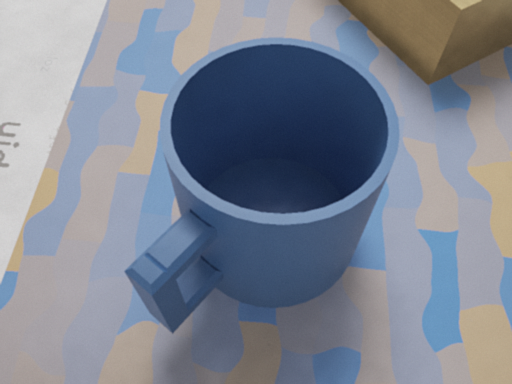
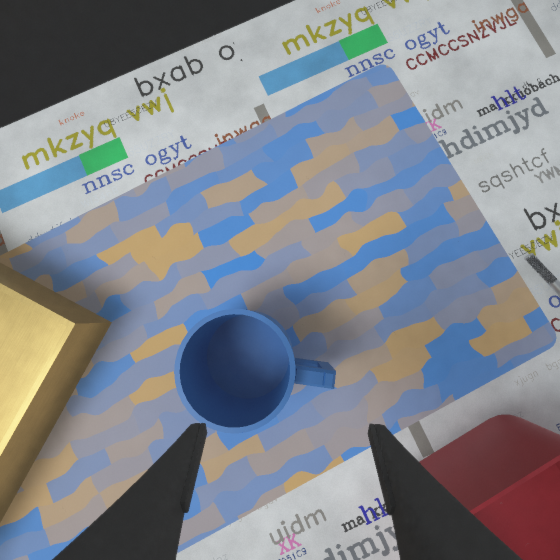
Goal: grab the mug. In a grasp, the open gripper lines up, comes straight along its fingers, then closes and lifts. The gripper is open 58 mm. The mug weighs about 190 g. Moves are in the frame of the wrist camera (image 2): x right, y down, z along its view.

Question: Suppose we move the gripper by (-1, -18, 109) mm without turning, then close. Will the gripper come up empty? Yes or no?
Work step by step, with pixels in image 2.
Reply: Open fingertips: (240, 330) and (323, 330)
Their height above the table: 58 mm
Way in: clear.
The fingers overlap it by 23 mm from their tips.
Width at the pads: 13 mm
Once gripped, the pads press on it about 5° from head-on.
Weight: about 190 g
Center of mass: (251, 361)
The pads can hold that.
Answer: No
